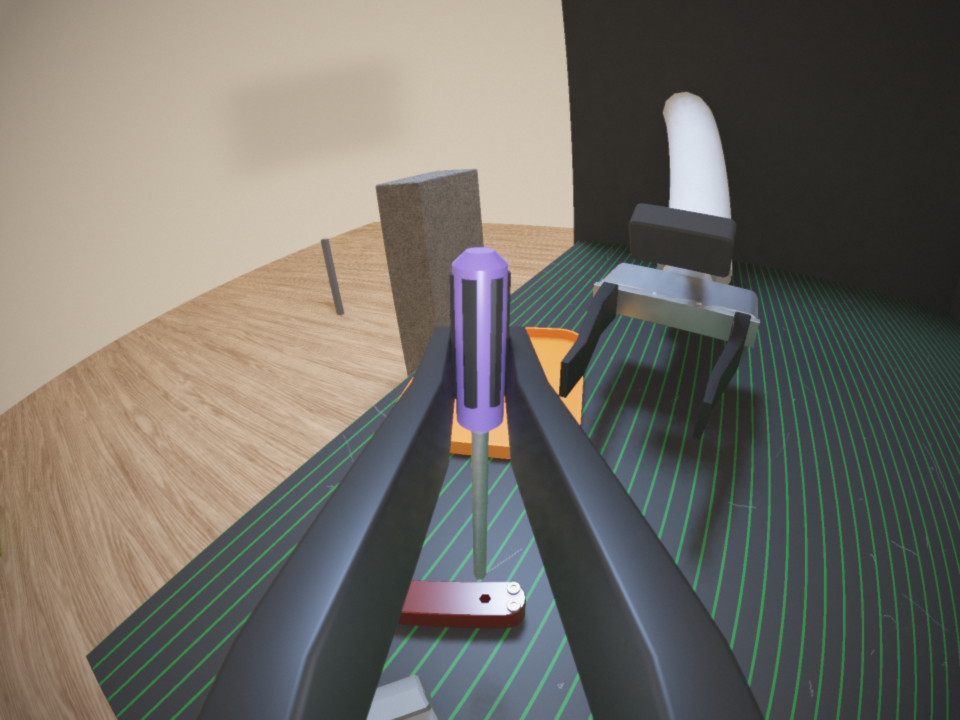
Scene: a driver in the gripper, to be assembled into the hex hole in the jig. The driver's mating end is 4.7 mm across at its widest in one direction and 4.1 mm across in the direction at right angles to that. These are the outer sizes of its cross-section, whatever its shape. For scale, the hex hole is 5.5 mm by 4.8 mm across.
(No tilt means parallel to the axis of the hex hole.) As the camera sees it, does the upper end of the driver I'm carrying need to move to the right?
No
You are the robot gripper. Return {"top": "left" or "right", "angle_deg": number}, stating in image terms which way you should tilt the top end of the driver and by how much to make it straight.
{"top": "left", "angle_deg": 5}
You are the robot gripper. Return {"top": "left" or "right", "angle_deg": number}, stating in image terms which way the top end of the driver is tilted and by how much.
{"top": "right", "angle_deg": 5}
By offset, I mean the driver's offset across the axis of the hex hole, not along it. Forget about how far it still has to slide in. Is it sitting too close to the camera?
Yes
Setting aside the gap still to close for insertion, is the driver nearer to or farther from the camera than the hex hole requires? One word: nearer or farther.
nearer
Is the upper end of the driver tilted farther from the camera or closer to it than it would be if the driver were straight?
farther
